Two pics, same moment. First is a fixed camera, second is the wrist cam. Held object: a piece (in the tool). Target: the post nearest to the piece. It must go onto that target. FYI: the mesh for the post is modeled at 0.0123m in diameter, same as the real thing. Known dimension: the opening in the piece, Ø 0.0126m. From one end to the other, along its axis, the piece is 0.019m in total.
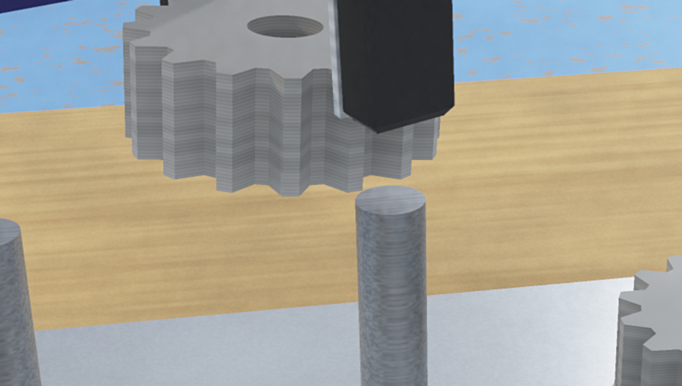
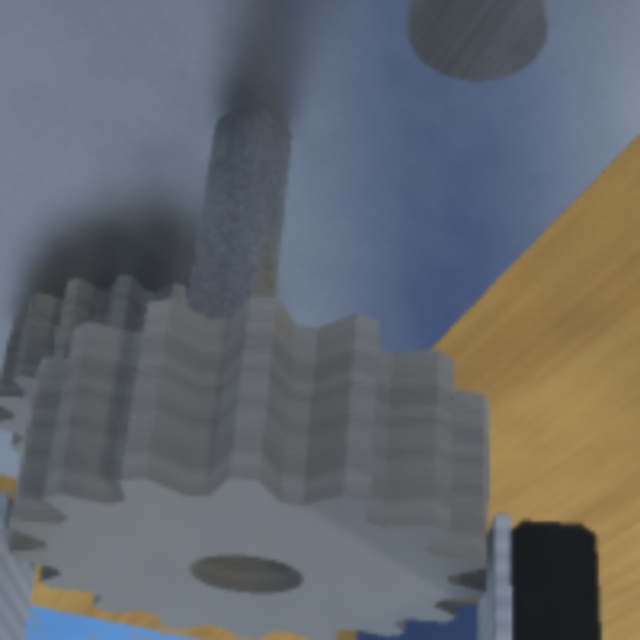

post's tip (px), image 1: (390, 199)
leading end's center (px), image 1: (283, 134)
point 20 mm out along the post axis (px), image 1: (388, 91)
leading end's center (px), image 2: (261, 419)
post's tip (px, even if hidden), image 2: (220, 392)
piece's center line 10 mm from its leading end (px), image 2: (253, 499)
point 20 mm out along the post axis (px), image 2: (205, 527)
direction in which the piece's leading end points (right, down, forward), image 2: [0.07, -0.95, 0.30]
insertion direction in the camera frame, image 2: [0.06, -0.93, 0.37]
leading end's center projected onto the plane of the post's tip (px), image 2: (271, 324)
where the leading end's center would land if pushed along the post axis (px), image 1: (287, 207)
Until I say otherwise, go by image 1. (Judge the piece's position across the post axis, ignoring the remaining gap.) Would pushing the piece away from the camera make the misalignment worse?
No
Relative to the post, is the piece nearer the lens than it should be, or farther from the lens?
Nearer
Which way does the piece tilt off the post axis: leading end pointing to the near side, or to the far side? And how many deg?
near side, 1°
